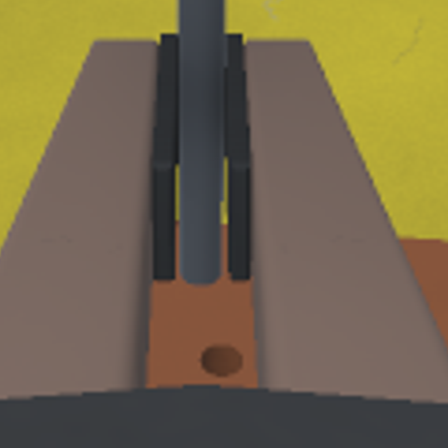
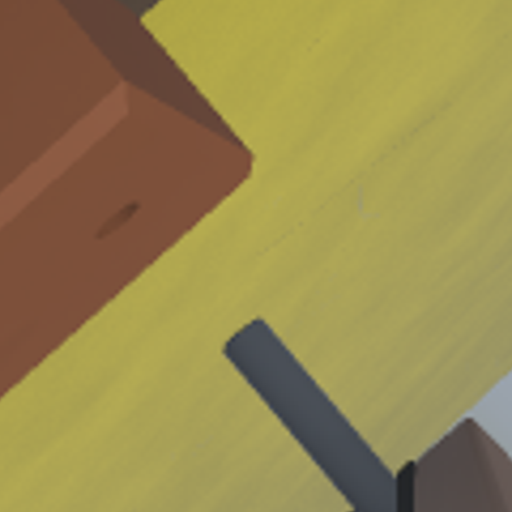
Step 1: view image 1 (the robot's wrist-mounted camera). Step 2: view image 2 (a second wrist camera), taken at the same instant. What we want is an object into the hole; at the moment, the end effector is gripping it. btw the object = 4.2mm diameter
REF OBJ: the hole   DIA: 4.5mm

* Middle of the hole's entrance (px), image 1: (221, 360)
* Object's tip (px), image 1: (200, 273)
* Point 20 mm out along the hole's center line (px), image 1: (223, 217)
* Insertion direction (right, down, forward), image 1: [0.01, 0.79, 0.61]
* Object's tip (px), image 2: (240, 333)
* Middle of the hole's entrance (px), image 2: (117, 220)
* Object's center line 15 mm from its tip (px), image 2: (362, 478)
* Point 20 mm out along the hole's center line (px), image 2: (275, 410)
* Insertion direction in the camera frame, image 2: [-0.64, -0.77, 0.04]
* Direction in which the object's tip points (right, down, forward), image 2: [-0.64, -0.77, 0.02]
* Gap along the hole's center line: 13.7 mm
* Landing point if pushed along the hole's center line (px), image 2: (131, 202)
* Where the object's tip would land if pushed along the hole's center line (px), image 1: (200, 368)
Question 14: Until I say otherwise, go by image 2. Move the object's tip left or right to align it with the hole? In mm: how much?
Left, 1.8 mm
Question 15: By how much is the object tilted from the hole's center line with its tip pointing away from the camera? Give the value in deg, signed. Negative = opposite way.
-1.2
